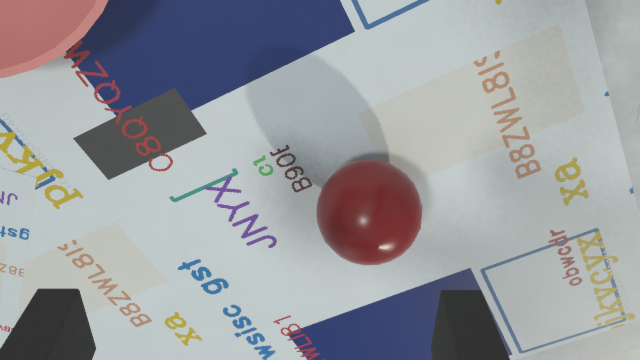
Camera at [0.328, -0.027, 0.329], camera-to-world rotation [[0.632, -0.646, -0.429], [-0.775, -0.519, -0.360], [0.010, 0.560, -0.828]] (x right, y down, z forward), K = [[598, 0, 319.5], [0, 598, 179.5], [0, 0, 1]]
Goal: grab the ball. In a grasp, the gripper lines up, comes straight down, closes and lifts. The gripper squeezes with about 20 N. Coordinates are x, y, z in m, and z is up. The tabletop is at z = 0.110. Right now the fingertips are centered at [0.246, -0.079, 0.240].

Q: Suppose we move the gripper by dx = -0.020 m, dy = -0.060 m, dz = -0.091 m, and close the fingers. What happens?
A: It slips out of the fingers as they lift.
